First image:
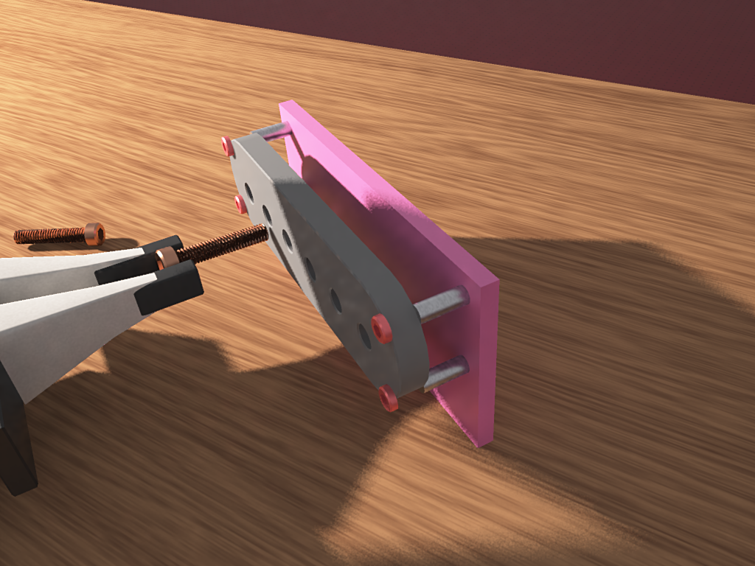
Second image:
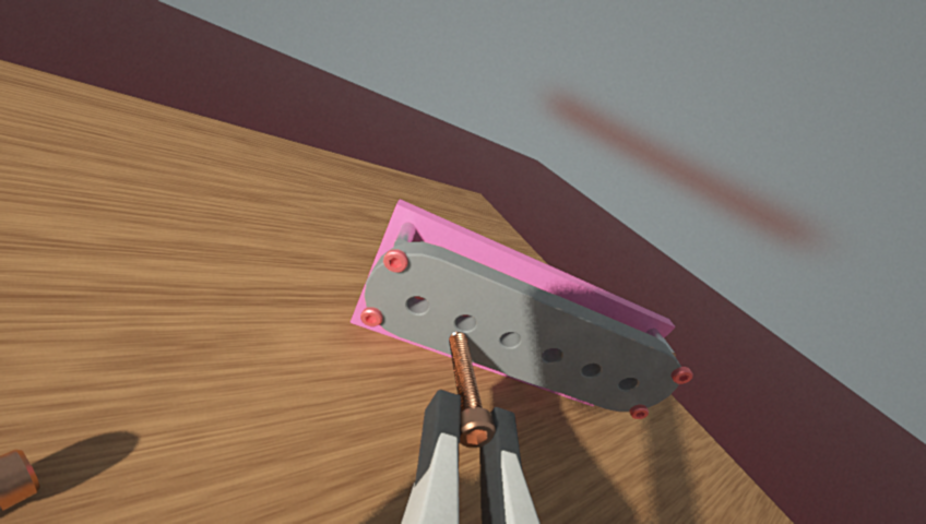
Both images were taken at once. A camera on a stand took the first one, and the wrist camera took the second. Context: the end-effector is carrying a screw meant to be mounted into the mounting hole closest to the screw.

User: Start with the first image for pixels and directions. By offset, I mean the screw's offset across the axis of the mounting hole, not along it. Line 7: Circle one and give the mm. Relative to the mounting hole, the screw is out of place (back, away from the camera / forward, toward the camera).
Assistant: Back, away from the camera, 3.2 mm
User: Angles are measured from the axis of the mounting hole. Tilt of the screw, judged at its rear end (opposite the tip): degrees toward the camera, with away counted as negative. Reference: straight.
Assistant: 9.7°
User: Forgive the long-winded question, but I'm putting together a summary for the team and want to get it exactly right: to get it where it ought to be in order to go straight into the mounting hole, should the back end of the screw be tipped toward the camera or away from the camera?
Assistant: Away
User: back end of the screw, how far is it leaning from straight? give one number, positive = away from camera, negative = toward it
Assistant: -9.7°
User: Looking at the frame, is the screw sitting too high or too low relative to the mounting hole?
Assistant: Too low
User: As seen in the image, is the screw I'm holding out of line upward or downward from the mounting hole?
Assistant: downward
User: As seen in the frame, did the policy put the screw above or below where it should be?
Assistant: Below
